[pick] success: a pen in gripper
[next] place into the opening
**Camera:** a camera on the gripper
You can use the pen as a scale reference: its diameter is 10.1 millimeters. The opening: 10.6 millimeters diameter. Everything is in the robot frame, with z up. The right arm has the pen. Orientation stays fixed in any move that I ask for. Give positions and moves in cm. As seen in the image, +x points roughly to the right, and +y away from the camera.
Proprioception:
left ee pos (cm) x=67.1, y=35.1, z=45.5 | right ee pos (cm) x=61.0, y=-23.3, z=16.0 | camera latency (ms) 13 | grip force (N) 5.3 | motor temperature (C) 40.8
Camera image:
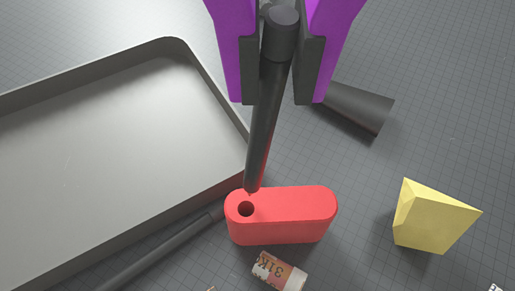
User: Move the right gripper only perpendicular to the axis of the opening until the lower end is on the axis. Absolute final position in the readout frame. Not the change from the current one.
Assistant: x=60.7, y=-23.9, z=16.0
